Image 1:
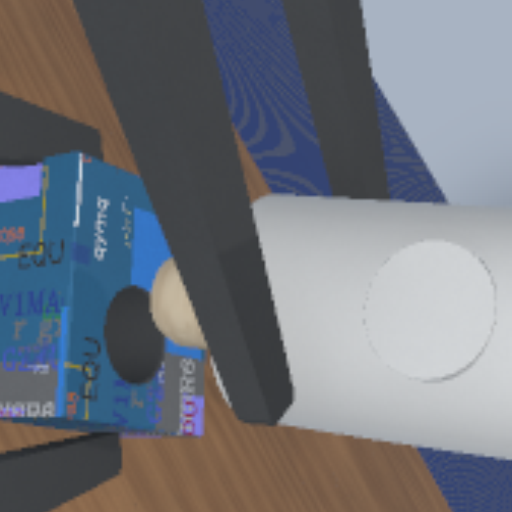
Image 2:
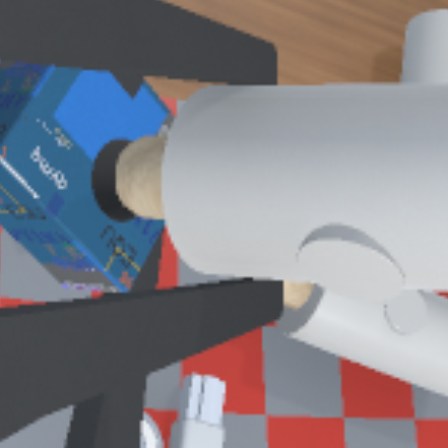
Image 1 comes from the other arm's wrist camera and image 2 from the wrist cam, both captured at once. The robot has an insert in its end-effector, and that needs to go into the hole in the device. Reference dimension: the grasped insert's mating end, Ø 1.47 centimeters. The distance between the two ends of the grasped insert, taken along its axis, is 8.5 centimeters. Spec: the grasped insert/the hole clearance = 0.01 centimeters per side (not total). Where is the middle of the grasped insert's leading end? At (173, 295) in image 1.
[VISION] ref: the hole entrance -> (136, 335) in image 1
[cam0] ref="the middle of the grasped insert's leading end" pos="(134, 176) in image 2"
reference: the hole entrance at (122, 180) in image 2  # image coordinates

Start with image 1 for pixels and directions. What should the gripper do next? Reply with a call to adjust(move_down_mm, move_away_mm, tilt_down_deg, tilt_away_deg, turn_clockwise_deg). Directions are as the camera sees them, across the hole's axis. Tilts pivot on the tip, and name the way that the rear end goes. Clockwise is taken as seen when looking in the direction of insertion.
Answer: adjust(5.6, 2.1, -10, -2, 0)

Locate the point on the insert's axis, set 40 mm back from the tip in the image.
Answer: (420, 323)

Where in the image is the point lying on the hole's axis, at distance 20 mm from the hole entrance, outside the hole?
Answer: (242, 327)

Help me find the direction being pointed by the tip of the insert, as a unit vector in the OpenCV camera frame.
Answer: [-0.83, -0.03, 0.55]

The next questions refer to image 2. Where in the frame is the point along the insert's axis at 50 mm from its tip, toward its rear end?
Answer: (395, 186)

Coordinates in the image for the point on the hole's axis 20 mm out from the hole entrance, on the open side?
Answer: (200, 179)

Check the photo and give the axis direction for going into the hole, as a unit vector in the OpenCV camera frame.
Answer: [-0.84, 0.09, 0.54]

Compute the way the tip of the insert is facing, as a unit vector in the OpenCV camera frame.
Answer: [-0.92, 0.03, 0.39]

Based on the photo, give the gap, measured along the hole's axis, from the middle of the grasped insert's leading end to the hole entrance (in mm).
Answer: 9 mm

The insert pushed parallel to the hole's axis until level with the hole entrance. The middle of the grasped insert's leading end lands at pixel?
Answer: (99, 176)

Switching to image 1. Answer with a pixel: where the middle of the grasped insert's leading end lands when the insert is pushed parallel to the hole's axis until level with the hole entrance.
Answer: (125, 300)

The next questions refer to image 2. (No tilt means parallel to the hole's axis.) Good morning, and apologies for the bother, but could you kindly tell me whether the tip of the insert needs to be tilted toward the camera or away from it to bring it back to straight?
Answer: Away

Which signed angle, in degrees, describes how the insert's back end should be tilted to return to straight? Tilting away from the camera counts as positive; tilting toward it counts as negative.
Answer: -10°

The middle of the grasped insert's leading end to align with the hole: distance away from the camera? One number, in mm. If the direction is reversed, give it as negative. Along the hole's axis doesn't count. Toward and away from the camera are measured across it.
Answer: 6

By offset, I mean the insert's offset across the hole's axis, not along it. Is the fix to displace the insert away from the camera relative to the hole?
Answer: Yes
